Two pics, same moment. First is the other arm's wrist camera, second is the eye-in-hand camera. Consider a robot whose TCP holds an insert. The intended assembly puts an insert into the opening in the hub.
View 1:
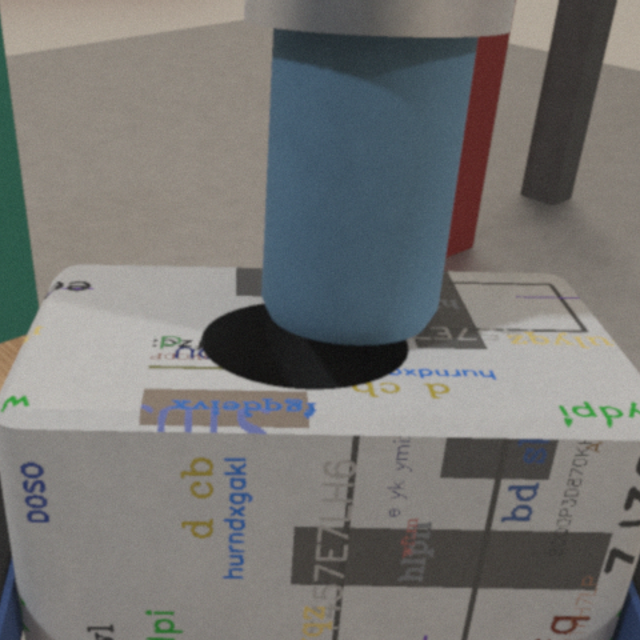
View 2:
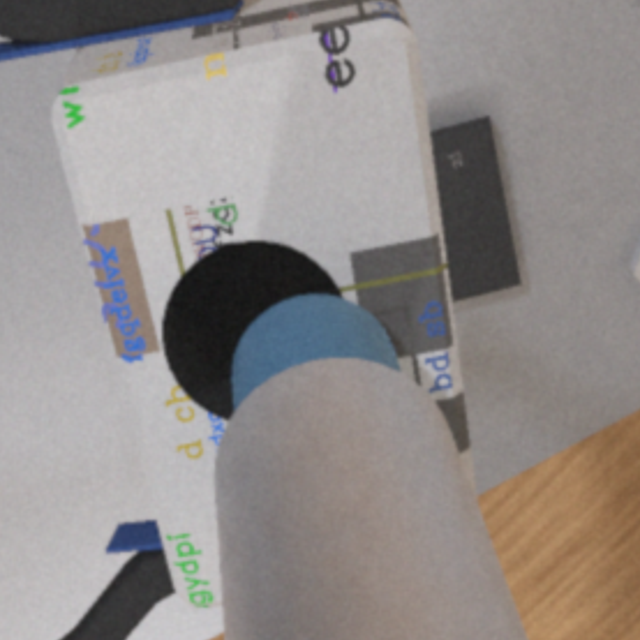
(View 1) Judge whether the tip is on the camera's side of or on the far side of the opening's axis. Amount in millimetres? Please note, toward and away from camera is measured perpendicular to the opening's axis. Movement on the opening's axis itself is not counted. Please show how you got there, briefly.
View 1: tip at (347,315), opening at (304,341)
View 2: tip at (313,370), opening at (256,336)
Let g be the gap along the axis, d the offset away from view 1's camera, and s the offset to the right in view 1
s ≈ 3.6 mm
In view 1 it looks 2.6 mm out along the axis: 0.91 g + 0.42 d - 0.01 s = 2.6
In view 2 it looks 5.4 mm across the axis (right is positive): 1.0 d + 0.09 s = 5.4
Solving: g = 0.6 mm, d = 5.1 mm
Answer: far side, 5.1 mm
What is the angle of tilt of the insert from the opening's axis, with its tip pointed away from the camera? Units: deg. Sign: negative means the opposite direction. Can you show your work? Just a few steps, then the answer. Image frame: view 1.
Tip at (347,315)
20 mm back along its center line: (370,76)
If it were straight, that would be at (369,78)
The difference has a component of 2.2 px away from the camera
At about 2.27 px/mm, that's 2.2 / 2.27 = 1.0 mm
Its rear end leans asin(1.0 / 20) = 3° that way, so its tip points towards the camera
Answer: -3
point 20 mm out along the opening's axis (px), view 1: (320,96)
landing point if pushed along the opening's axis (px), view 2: (312,368)
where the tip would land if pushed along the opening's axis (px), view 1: (347,320)
